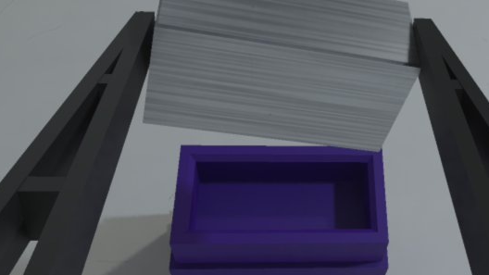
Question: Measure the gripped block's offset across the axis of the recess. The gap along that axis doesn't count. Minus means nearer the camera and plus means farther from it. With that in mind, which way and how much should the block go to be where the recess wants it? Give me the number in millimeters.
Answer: +4 mm
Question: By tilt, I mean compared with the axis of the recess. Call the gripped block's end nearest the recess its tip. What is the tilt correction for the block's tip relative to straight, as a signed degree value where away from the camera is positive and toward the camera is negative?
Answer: +10.4°
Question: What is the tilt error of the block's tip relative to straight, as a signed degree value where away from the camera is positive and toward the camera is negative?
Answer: -10.4°
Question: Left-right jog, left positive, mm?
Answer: -4 mm
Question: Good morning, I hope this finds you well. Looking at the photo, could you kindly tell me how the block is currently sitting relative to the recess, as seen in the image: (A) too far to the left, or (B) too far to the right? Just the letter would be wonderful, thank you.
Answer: A
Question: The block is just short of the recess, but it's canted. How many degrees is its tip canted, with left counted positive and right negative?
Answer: +12.0°
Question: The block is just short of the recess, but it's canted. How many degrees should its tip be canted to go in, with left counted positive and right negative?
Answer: -12.0°
